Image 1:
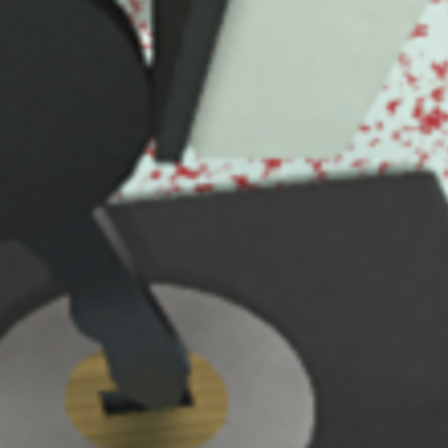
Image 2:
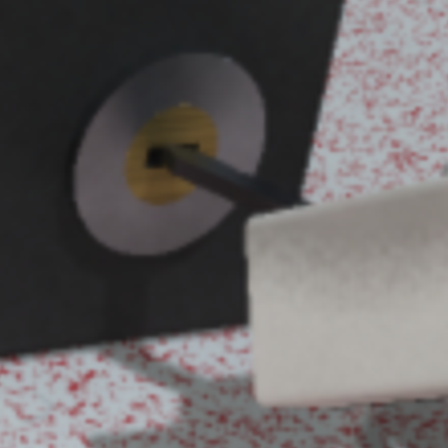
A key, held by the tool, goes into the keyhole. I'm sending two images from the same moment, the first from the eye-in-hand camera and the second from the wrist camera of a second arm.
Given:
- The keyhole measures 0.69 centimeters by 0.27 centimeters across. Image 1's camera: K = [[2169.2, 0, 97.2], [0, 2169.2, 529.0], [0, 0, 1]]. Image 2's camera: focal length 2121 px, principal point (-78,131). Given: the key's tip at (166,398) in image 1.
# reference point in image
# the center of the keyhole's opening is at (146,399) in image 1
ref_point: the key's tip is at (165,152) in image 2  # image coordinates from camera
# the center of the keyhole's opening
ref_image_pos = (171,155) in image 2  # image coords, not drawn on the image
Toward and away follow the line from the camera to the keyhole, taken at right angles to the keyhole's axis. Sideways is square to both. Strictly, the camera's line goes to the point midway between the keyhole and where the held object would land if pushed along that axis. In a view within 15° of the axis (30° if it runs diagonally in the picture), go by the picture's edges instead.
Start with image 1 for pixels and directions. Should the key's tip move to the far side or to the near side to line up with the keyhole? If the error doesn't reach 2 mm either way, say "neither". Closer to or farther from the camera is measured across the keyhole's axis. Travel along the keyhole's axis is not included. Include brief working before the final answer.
Image 1: leading end at (166,398), keyhole at (146,399)
Image 2: leading end at (165,152), keyhole at (171,155)
Let g be the gap along the axis, d the offset away from image 1's camera, and s the offset to the right in image 1
s ≈ 1.5 mm
In image 1 it looks 0.1 mm out along the axis: 0.7 g + 0.72 d = 0.1
In image 2 it looks 0.2 mm across the axis (down is positive): 0.93 d + 0.36 s = 0.2
Solving: g = 0.5 mm, d = -0.4 mm
So: neither

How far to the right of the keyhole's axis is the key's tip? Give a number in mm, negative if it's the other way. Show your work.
Leading end at (166,398), keyhole at (146,399)
Gap along the axis ≈ 0.6 mm
Pushed straight in, it lands at (165,404)
Its miss has a component of 19.7 px right
Scale that way ≈ 13.46 px/mm
Offset = 19.7 / 13.46 = 1.5 mm
So: 1.5

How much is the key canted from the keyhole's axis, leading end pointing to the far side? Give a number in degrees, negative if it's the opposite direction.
6

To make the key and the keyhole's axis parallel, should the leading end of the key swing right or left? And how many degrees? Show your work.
Leading end at (166,398)
20 mm back along its center line: (53,223)
If it were straight, that would be at (181,190)
The difference has a component of 125.3 px left
At about 14.89 px/mm, that's 125.3 / 14.89 = 8.4 mm
Its back end leans asin(8.4 / 20) = 25° that way, so its leading end points right
So: 25° left

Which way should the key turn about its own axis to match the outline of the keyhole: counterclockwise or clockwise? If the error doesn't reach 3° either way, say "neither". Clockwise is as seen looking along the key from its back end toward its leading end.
counterclockwise

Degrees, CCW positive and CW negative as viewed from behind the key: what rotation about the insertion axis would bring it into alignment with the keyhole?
9°
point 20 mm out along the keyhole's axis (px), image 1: (159,192)
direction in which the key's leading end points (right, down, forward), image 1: [0.40, 0.55, 0.73]
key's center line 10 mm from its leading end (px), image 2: (242,186)
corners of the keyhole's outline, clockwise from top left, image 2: (147,147), (199,142), (195,164), (143,169)
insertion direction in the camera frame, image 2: [-0.43, -0.42, 0.80]
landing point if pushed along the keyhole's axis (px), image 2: (163,150)
